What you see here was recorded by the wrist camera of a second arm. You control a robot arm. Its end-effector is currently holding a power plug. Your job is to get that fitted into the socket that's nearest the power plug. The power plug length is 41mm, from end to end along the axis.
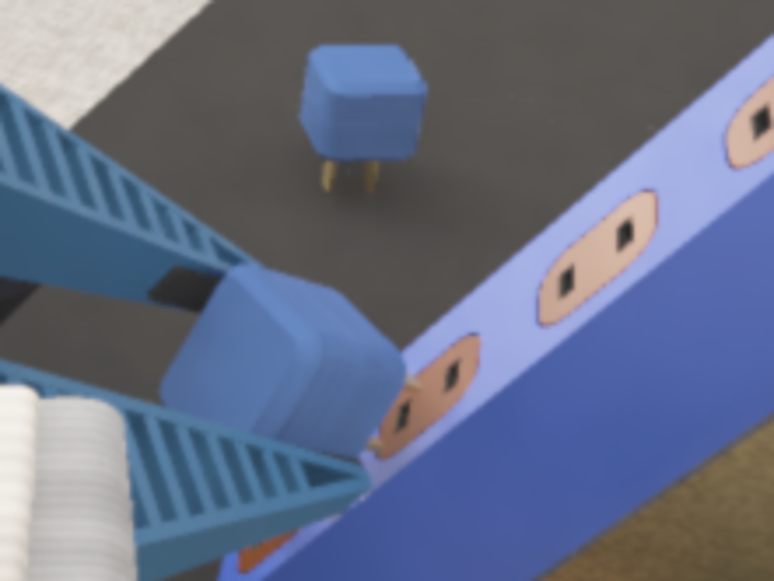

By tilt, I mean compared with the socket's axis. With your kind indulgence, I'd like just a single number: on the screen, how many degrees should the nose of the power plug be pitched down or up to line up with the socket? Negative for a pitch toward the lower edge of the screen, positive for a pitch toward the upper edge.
-15.6°
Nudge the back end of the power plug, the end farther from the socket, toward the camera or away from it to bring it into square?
Away from it
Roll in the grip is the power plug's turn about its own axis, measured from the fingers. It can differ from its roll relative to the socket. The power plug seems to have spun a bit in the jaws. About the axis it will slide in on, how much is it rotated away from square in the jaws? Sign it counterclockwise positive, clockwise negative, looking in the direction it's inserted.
19.3°
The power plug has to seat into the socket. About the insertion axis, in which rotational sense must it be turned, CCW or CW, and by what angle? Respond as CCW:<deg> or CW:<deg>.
CW:21.3
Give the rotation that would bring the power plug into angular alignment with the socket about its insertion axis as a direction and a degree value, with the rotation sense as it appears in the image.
clockwise 21.3 deg
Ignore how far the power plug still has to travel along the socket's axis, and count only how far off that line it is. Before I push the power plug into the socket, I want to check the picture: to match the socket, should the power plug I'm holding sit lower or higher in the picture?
higher
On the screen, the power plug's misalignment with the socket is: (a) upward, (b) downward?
(b) downward
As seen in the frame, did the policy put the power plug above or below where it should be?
Below
